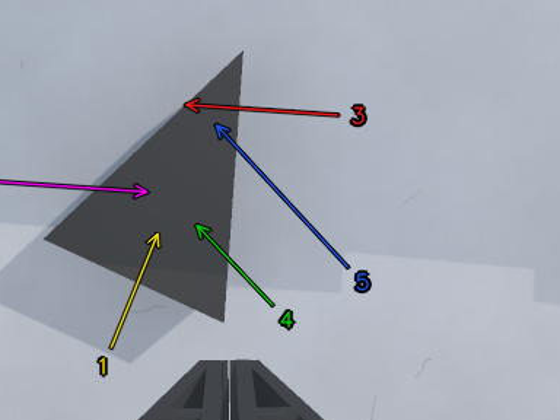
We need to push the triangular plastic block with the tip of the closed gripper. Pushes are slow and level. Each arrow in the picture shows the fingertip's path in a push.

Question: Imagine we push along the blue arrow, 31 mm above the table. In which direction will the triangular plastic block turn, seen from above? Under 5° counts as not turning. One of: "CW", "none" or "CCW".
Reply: CCW
